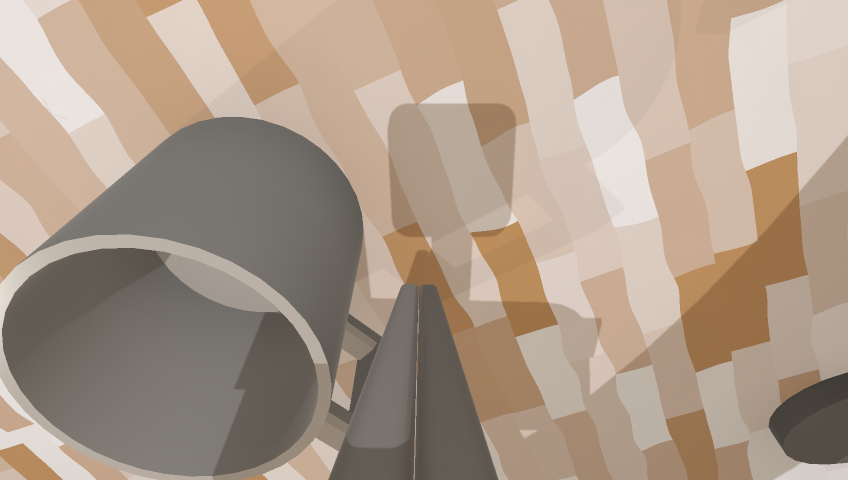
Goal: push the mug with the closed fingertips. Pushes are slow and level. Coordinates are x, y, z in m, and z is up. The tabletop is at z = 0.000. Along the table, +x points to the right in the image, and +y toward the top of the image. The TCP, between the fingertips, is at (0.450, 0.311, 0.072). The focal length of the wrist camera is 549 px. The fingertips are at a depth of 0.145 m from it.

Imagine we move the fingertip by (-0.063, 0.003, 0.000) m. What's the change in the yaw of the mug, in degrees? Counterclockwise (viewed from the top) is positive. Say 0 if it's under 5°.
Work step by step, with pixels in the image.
The push goes from (418, 299) to (179, 289).
In the image, it goes mostly left.
The center of mass is at (238, 283). Projected to the push's height, it's at (199, 359).
The push's line passes above the center of mass.
Pushing left, above the center of mass, turns it counterclockwise.
Answer: 31
